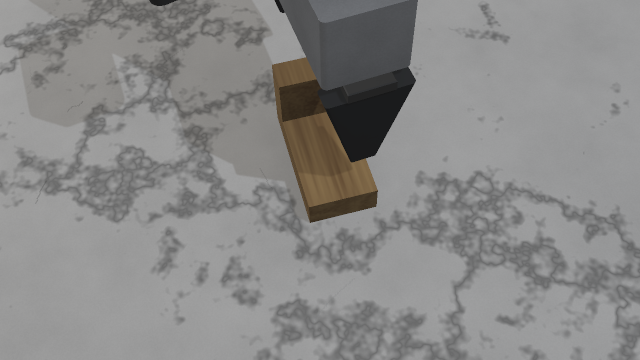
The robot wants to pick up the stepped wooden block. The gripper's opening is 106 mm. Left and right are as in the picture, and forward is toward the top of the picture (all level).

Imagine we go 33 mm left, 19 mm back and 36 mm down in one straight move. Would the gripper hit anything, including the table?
Yes.
